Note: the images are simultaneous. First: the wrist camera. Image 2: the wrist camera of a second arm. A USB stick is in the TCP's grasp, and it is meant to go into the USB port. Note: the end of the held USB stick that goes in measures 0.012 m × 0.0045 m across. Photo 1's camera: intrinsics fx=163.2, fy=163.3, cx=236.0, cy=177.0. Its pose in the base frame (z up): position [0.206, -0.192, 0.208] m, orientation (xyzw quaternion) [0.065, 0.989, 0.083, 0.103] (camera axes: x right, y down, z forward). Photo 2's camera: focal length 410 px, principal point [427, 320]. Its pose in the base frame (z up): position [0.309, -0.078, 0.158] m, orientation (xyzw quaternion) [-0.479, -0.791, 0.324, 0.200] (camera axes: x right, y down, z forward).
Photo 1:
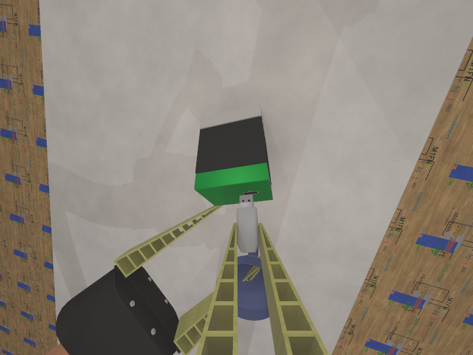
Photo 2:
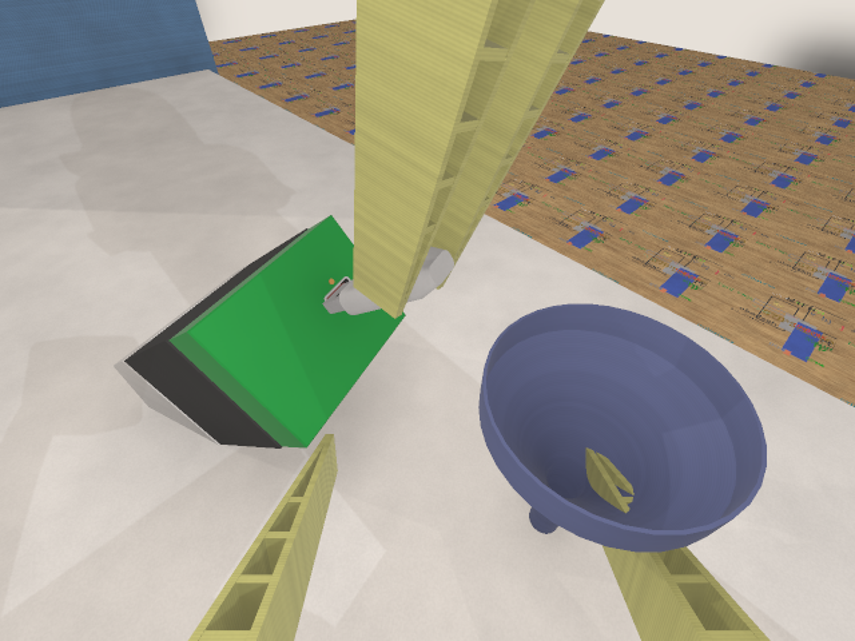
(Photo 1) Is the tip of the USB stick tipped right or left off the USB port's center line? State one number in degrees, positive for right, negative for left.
1
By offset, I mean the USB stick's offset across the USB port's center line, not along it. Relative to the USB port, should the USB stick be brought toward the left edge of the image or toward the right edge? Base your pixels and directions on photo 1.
It should be brought toward the right edge.
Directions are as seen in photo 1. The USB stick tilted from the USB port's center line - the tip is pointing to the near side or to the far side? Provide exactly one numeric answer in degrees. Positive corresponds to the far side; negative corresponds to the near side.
-2
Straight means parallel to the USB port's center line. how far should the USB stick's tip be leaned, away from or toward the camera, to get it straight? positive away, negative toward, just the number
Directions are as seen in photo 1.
+2°
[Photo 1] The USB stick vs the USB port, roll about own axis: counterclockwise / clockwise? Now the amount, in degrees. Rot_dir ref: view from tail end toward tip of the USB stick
Clockwise, 1°
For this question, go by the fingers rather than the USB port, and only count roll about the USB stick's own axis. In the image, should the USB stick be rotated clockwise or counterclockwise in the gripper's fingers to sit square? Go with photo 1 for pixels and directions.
clockwise
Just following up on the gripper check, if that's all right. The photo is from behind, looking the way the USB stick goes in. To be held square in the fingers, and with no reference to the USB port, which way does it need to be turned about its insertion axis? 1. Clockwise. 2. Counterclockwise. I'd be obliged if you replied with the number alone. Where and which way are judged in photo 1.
1
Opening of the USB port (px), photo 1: [250, 193]
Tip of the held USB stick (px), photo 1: [246, 195]
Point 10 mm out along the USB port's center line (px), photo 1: [251, 203]
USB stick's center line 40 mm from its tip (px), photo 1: [248, 242]
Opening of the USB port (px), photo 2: [340, 293]
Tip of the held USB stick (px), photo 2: [336, 298]
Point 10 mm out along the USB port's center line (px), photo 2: [358, 287]
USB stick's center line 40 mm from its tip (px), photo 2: [422, 273]
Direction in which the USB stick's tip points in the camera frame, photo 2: [-0.73, 0.14, 0.67]
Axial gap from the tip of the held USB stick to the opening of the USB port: 2.1 mm
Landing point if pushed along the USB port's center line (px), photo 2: [333, 299]
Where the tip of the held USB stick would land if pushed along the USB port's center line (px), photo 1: [246, 193]
